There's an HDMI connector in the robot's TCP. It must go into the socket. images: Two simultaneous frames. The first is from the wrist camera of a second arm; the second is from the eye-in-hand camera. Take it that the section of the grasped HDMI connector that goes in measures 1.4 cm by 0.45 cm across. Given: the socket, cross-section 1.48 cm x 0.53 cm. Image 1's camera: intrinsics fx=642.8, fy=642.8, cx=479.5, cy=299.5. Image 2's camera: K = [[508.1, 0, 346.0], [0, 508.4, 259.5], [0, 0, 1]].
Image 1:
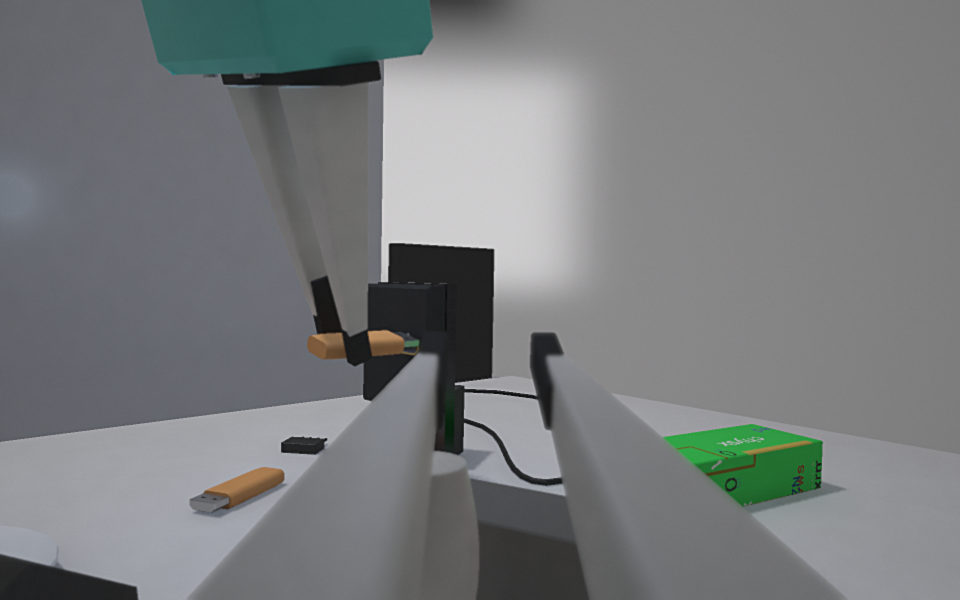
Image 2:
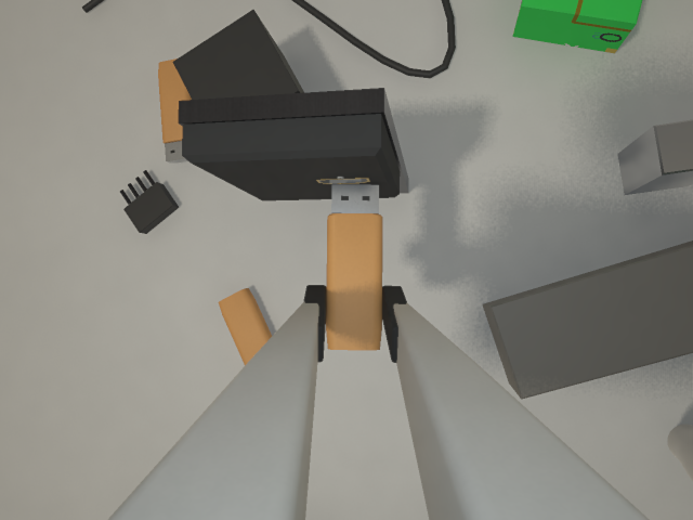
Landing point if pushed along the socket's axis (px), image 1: (413, 340)
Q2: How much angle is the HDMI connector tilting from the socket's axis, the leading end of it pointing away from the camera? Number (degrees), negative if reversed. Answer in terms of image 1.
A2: 0
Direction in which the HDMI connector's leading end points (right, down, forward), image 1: [0.72, -0.01, 0.70]
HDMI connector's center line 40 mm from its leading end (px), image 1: (334, 346)
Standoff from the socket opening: 2 mm
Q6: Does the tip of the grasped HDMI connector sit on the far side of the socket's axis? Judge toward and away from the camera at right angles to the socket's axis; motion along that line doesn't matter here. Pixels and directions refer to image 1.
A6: No
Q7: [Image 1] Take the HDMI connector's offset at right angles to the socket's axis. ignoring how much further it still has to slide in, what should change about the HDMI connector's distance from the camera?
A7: make it farther
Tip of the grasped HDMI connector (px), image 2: (355, 185)
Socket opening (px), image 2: (343, 181)
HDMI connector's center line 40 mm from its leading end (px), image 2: (354, 319)
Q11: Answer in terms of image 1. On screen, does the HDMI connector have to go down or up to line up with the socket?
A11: Down
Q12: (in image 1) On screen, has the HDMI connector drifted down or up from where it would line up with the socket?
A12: Up
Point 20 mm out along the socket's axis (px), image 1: (372, 349)
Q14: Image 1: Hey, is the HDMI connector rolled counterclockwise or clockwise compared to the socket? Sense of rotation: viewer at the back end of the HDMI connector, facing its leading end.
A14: Clockwise
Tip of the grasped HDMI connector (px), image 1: (409, 340)
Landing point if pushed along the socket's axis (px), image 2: (355, 178)
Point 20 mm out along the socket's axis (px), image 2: (343, 245)
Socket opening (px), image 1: (407, 347)
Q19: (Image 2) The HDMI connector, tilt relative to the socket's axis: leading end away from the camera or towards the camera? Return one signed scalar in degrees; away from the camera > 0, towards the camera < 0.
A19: 0
